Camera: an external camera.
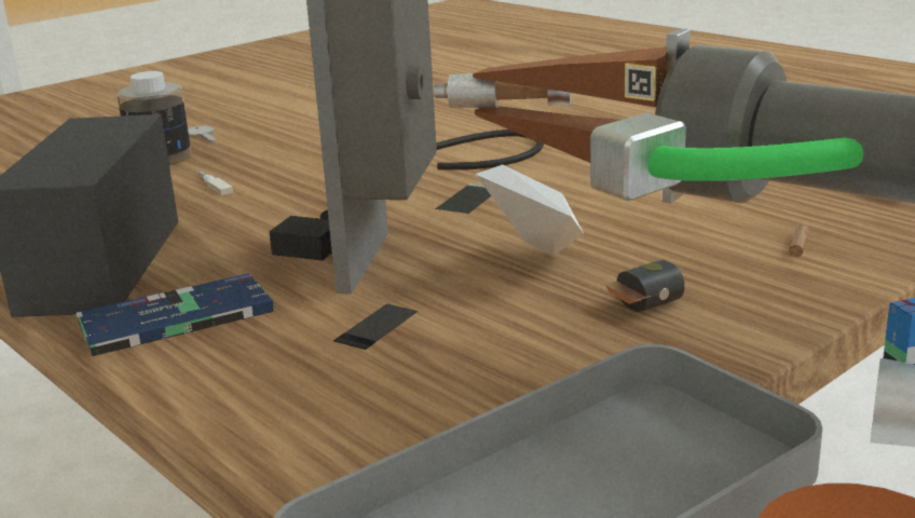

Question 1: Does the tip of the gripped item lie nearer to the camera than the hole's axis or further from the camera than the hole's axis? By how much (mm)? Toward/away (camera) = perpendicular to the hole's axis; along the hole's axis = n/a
Hard to tell from this view: probably between 21.0 mm nearer and 8.0 mm nearer. A closer look or another angle would help.
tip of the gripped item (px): (435, 91)
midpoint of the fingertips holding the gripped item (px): (479, 91)
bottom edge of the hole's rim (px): (421, 90)
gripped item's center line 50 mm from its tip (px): (522, 91)
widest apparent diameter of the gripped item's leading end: 14 px
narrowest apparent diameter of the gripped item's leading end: 3 px
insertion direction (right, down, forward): [-0.98, -0.03, 0.18]
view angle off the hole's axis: 78°
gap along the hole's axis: 10.6 mm
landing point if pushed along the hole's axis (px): (417, 91)
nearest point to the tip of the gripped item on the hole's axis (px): (439, 82)
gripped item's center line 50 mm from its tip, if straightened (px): (522, 91)
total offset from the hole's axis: 12.9 mm
